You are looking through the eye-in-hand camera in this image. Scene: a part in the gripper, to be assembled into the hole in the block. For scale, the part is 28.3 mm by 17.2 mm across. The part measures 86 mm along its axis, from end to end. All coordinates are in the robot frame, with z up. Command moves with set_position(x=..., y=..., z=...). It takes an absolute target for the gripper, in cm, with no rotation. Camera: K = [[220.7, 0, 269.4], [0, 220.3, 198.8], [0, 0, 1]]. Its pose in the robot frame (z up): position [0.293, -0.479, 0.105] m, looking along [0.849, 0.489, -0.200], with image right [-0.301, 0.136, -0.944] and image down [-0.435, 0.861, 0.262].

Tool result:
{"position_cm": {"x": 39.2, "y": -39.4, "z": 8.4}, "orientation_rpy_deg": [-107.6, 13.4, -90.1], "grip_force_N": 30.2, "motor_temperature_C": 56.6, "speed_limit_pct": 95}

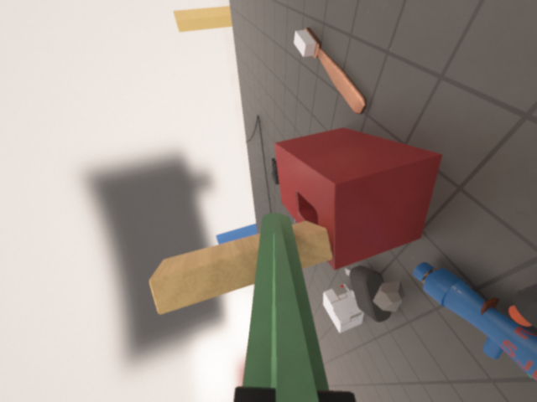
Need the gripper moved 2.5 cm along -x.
set_position(x=36.7, y=-39.4, z=8.4)
